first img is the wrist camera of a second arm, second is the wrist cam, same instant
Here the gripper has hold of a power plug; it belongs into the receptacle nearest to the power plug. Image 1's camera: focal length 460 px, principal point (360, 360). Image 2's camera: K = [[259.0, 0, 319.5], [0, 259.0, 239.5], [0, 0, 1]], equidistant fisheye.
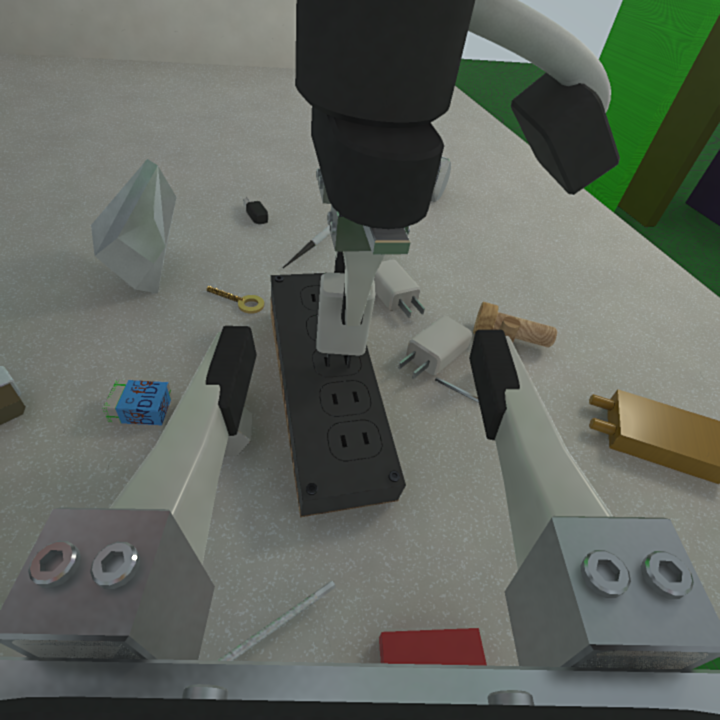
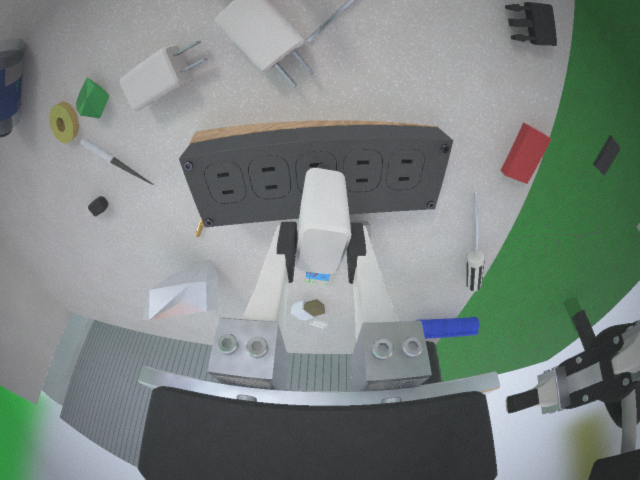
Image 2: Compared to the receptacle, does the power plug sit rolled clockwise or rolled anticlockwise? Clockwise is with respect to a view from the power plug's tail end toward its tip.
Clockwise
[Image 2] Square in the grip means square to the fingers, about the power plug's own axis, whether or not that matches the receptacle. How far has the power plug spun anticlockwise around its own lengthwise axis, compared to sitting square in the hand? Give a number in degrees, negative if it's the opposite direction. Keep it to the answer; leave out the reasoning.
-10
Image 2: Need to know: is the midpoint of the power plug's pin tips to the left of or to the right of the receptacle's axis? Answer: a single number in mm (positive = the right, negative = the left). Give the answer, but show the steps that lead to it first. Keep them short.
Tip at (322, 174), receptacle at (316, 174)
Gap along the axis ≈ 0.5 mm
Pushed straight in, it lands at (322, 173)
Its miss has a component of 5.7 px to the right
Scale that way ≈ 1.68 px/mm
Offset = 5.7 / 1.68 = 3.4 mm
=> 3.4
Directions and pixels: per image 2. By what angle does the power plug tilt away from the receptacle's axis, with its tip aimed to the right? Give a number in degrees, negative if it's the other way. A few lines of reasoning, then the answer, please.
Tip at (322, 174)
50 mm back along its center line: (321, 231)
If it were straight, that would be at (332, 230)
The difference has a component of 10.9 px to the left
At about 2.25 px/mm, that's 10.9 / 2.25 = 4.8 mm
Its tail end leans asin(4.8 / 50) = 6° that way, so its tip points to the right
=> 6
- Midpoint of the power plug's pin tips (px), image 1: (338, 364)
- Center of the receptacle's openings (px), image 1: (336, 360)
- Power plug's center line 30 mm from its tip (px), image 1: (342, 329)
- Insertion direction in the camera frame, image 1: [-0.13, 0.60, 0.79]
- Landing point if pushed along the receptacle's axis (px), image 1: (338, 364)
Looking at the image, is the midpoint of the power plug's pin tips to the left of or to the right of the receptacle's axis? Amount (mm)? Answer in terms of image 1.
Right, 1.2 mm
